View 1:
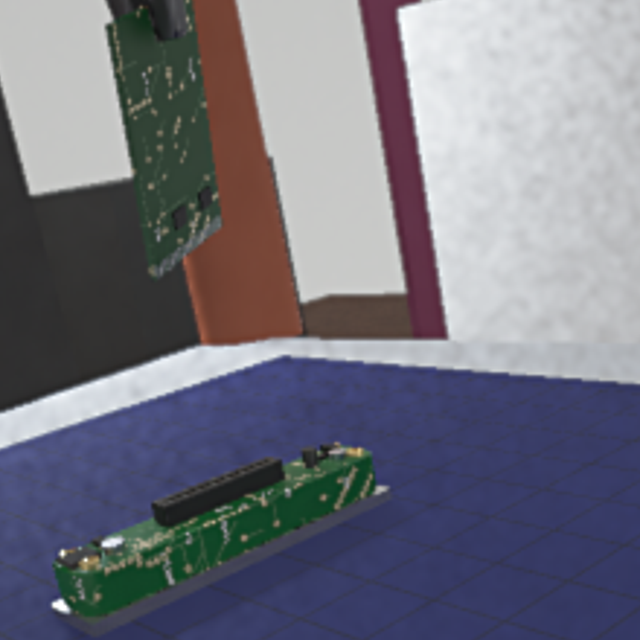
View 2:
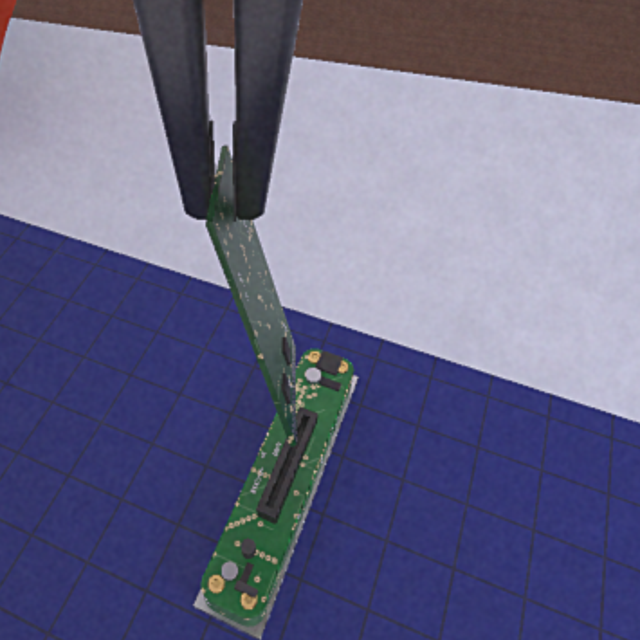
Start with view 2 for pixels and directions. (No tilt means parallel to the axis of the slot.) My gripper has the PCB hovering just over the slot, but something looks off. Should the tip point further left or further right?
Further left.
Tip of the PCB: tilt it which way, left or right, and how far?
16.5° to the left
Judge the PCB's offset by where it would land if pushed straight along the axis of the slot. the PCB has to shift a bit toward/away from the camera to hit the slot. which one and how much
away, 9.9 mm
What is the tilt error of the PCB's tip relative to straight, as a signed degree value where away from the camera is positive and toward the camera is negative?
-14.1°
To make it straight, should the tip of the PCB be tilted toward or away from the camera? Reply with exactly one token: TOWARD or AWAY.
AWAY
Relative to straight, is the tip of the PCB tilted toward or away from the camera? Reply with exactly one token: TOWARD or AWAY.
TOWARD
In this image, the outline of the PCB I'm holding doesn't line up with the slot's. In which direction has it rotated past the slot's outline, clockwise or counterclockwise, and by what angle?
Counterclockwise, 23.3°.
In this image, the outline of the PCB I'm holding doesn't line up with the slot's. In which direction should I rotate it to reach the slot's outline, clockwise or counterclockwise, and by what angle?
Clockwise, 23.3°.
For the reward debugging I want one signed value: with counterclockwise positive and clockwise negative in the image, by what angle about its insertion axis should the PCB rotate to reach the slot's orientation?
-23.3°
